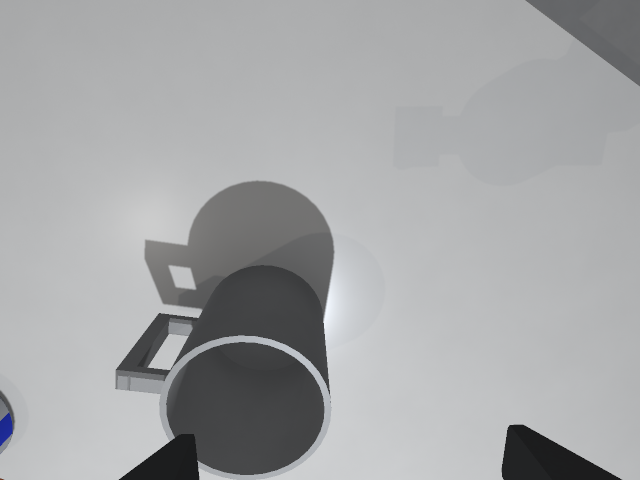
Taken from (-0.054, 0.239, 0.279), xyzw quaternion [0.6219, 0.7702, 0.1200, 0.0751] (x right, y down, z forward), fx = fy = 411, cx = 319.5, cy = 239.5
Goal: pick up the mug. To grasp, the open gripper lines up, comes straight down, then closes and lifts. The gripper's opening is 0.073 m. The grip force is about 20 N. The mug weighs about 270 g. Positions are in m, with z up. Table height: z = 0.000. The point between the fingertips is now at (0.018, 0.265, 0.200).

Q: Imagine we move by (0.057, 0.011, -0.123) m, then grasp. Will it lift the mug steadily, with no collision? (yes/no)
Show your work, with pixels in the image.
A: Open fingertips: (258, 369) and (388, 366)
Their height above the table: 0.077 m
Way in: clear.
The fingers overlap it by 0.023 m from their tips.
Width at the pads: 0.007 m
Once gripped, the pads press on it about 5° from head-on.
Weight: about 270 g
Center of mass: (249, 350), 0.047 m horizontally from the middle of where it's gripped
The pads can hold that.
Answer: yes
